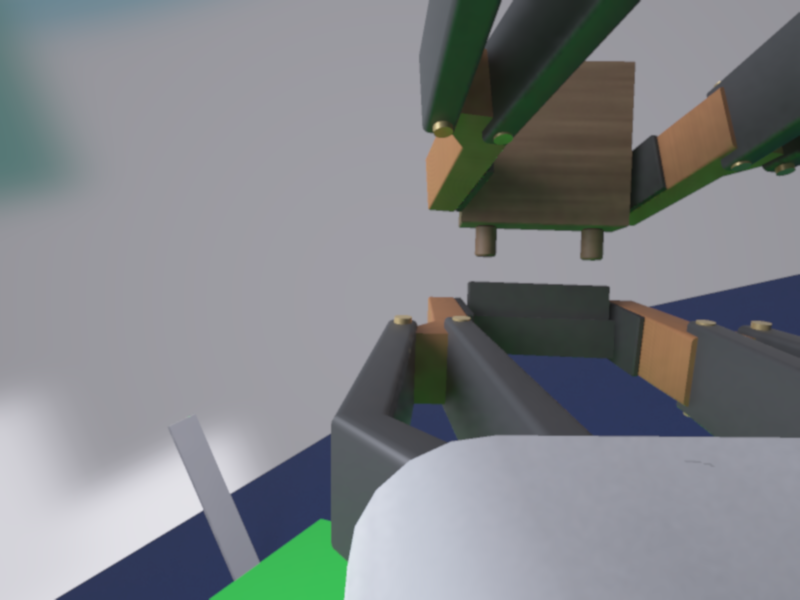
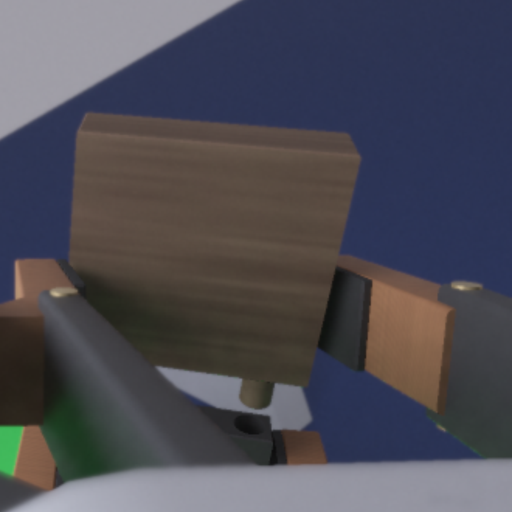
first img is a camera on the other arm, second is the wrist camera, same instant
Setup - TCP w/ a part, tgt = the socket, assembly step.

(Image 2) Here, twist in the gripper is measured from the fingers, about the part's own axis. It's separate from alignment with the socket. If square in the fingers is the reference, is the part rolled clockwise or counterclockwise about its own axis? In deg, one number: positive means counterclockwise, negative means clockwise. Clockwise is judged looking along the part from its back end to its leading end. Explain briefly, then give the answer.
Across its leading end, its midline runs from (88, 377) to (270, 403)
Square in the fingers, that would run from (88, 392) to (264, 388)
So it's rolled about 17° clockwise
Answer: -17
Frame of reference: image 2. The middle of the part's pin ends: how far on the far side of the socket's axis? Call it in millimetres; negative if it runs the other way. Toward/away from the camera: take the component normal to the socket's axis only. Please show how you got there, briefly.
Image 2: leading end at (177, 390), socket at (174, 413)
Image 1: leading end at (538, 258), socket at (536, 283)
Let g be the gap along the axis, d the offset away from image 2's camera, and s the offset to the right in image 2
s ≈ -0.1 mm
In image 2 it looks 5.5 mm out along the axis: 0.8 g + 0.6 d = 5.5
In image 1 it looks 8.6 mm out along the axis: 1.0 g - 0.03 d = 8.6
Solving: g = 8.5 mm, d = -2.2 mm
Answer: -2.2
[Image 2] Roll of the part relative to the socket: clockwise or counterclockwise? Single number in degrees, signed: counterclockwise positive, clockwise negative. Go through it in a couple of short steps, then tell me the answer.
Across its leading end, its midline runs from (88, 377) to (270, 403)
Matched to the socket, that would run from (88, 377) to (270, 403)
So it's rolled about 0°
Answer: 0
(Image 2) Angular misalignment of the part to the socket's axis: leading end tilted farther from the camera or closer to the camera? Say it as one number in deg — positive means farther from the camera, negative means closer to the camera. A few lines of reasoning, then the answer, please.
If it were straight, the part would be seen about 55° from end-on
It's seen about 55° from end-on
Its back end leans 55 - 55 = 0°
Answer: 0
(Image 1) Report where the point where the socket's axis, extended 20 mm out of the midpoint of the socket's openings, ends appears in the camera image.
(538, 225)
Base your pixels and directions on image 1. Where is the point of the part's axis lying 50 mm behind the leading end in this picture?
(543, 110)
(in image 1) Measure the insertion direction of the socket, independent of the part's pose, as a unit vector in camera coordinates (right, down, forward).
[-0.04, 1.00, 0.01]
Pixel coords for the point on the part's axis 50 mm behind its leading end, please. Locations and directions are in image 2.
(205, 195)
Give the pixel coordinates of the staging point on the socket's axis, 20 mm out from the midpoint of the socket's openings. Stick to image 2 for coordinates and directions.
(184, 344)
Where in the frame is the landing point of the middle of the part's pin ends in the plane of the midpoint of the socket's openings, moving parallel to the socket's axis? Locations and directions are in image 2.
(173, 419)
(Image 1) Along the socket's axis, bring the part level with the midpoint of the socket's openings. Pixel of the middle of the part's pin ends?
(537, 283)
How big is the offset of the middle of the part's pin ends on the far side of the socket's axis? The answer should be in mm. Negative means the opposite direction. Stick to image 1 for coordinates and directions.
-2.3
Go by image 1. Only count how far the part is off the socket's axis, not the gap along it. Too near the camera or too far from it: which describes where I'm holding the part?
Too near the camera.
